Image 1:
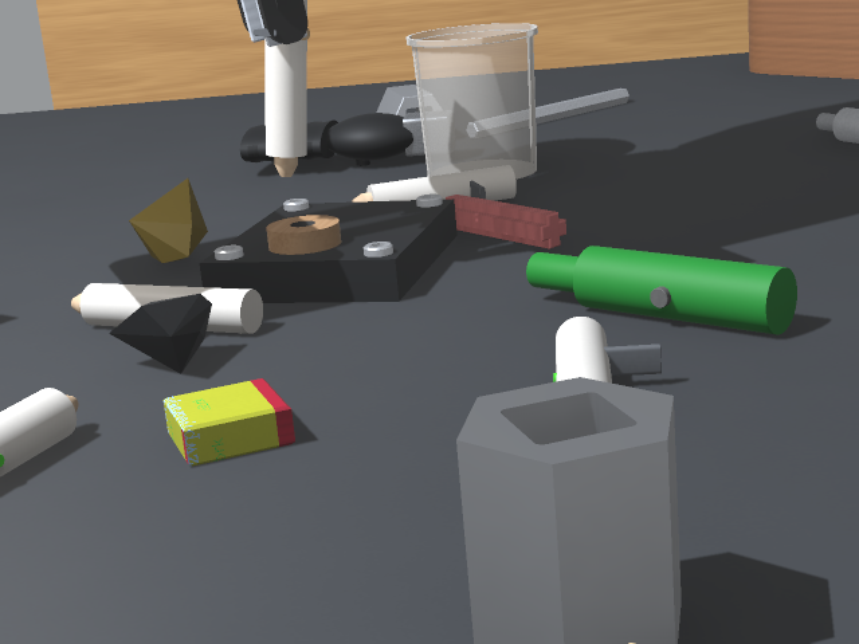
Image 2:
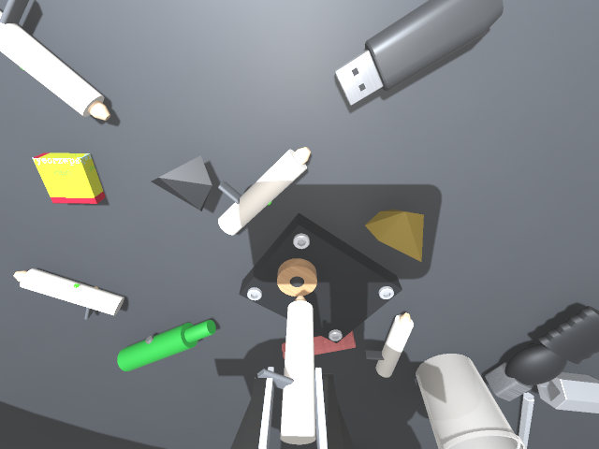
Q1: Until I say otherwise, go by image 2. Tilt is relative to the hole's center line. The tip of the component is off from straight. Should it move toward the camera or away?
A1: away

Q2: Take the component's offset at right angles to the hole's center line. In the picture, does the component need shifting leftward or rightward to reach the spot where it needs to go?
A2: It needs shifting leftward.

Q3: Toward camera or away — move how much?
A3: 2.3 mm away from the camera.

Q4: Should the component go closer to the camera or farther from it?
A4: Farther
